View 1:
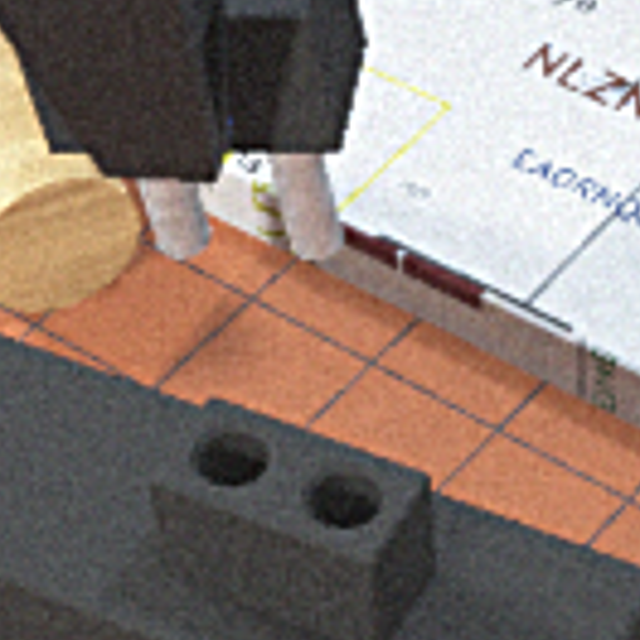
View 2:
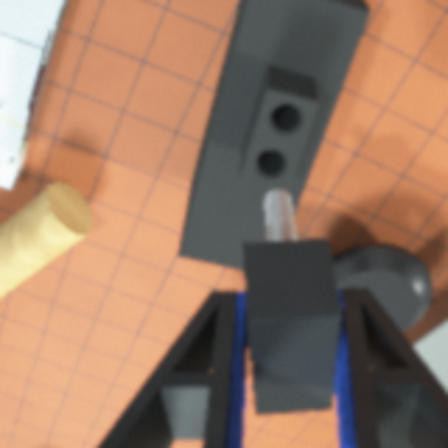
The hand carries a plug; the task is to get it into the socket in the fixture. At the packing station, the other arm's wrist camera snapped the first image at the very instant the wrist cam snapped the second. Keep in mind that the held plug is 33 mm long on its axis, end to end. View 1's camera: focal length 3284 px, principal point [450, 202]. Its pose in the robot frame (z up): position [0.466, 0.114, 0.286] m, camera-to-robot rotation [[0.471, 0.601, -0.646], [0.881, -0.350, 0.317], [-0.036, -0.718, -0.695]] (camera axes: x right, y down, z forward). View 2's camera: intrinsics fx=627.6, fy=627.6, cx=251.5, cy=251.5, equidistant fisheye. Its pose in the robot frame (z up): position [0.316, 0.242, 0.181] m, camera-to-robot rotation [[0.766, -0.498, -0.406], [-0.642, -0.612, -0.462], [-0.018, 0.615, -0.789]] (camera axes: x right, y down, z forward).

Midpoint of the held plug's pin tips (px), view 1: [251, 239]
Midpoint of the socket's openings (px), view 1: [289, 475]
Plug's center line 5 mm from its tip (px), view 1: [239, 201]
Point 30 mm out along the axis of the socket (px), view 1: [264, 249]
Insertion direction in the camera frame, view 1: [0.04, 0.72, 0.69]
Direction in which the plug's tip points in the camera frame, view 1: [0.15, 0.68, 0.71]
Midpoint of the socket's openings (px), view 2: [278, 141]
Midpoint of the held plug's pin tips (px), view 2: [278, 224]
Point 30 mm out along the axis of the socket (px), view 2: [280, 217]
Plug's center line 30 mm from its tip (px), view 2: [292, 354]
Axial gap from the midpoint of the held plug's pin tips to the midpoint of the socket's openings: 31 mm
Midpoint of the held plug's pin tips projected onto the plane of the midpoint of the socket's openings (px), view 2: [276, 146]
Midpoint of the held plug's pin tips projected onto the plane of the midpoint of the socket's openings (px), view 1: [276, 469]
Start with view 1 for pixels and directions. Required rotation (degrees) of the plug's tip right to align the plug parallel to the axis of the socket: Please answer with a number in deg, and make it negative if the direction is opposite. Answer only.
-7
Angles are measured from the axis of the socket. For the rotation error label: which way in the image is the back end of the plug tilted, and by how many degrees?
Left, 7°
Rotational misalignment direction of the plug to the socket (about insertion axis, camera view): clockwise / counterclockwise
counterclockwise
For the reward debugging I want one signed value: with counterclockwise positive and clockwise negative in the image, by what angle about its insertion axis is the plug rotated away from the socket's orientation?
18°
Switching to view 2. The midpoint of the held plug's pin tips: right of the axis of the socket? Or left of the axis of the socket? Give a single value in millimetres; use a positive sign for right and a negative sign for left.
-1
